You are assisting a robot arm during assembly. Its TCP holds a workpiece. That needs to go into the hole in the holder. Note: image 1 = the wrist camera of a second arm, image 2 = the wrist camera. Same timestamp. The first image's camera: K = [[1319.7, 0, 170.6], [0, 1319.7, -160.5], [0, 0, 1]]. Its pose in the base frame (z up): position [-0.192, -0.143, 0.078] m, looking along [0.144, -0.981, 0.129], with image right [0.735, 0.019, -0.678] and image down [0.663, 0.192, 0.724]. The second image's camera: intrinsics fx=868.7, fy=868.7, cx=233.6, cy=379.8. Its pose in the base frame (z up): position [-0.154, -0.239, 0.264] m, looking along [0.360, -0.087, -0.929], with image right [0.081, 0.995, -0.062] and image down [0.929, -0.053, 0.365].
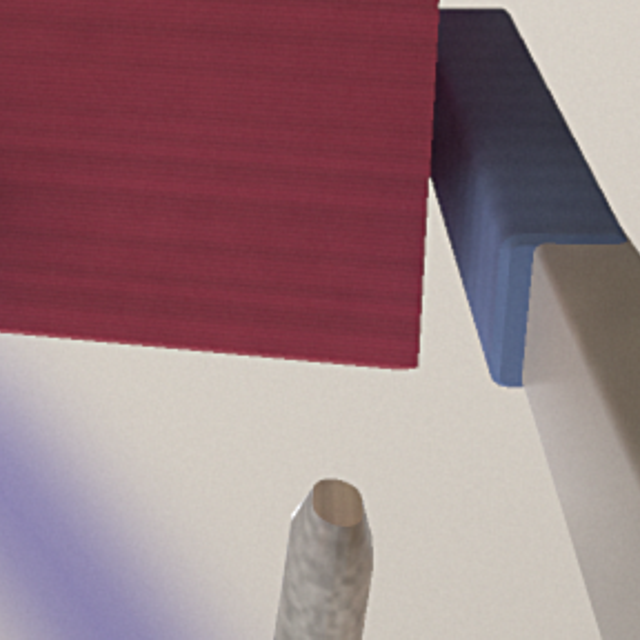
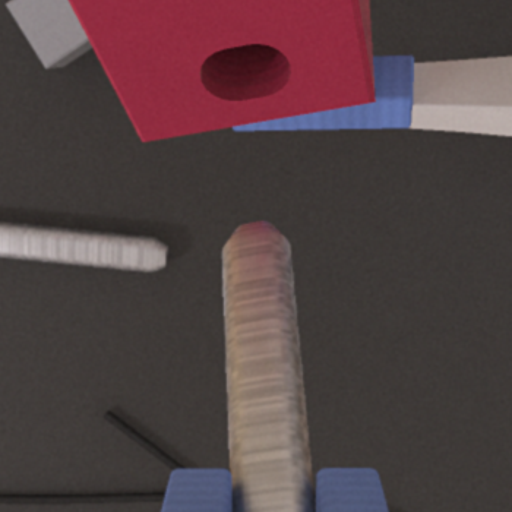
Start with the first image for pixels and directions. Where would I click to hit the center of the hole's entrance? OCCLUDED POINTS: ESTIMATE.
(258, 221)

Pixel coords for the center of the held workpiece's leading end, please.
(337, 501)

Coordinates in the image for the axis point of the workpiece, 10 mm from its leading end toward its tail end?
(322, 602)

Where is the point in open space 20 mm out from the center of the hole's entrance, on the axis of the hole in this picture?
(252, 426)

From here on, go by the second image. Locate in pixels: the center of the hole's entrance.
(245, 73)

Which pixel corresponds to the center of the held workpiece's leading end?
(254, 232)

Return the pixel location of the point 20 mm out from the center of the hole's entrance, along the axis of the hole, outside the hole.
(242, 168)

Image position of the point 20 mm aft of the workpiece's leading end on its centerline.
(261, 332)

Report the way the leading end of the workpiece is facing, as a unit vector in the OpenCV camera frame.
[-0.04, -0.84, 0.55]

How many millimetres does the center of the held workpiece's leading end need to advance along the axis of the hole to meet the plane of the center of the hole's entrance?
26.7 mm

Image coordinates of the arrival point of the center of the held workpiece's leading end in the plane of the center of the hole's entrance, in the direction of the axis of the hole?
(256, 106)

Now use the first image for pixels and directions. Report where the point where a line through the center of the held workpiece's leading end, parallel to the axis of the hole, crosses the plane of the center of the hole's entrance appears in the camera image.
(349, 228)

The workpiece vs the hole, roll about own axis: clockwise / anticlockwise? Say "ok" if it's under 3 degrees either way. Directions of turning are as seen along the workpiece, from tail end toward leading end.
ok

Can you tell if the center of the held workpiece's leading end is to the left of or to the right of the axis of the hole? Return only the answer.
Right

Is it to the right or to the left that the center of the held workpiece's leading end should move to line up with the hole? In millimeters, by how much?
7.7 mm left

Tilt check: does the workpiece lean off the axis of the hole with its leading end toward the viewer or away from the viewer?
Away

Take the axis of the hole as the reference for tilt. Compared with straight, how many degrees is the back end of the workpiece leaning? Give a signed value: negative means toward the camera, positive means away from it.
-5°

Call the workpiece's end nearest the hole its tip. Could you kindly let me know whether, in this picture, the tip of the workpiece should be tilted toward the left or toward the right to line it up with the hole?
The tip should be tilted toward the left.

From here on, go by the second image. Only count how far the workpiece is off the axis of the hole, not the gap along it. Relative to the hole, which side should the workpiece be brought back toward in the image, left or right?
Left

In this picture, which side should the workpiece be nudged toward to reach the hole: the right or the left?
It should be nudged toward the left.

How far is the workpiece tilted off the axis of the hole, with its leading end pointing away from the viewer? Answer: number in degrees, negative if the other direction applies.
7

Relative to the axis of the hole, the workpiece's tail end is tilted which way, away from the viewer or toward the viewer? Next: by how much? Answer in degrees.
7 degrees toward
